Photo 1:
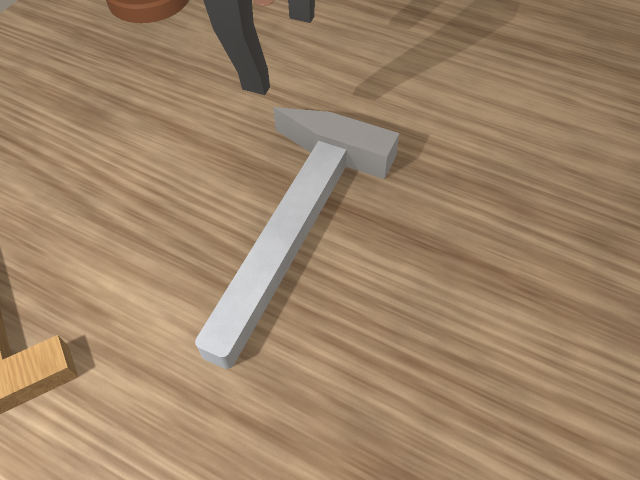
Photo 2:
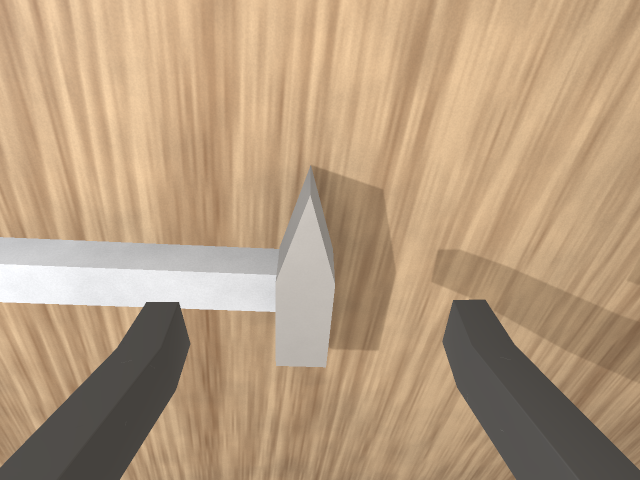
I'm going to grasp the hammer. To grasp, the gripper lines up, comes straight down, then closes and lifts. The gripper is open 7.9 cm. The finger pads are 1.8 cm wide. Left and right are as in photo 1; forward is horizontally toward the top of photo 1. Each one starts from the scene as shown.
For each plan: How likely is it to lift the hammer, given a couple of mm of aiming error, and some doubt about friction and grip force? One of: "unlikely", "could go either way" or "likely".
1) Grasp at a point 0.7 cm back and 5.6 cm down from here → unlikely
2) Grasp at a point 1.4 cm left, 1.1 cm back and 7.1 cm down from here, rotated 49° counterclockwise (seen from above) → unlikely
